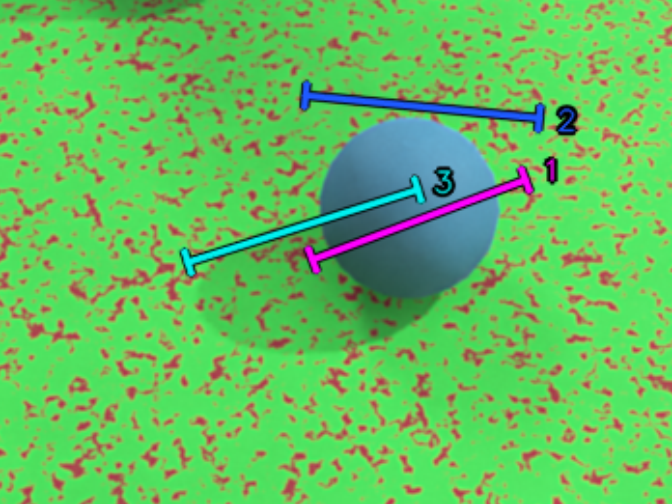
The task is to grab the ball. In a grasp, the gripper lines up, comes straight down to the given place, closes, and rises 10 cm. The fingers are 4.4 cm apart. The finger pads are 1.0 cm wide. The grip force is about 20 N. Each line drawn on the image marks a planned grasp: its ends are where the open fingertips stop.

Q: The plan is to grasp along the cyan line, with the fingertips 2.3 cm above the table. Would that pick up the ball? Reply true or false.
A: false
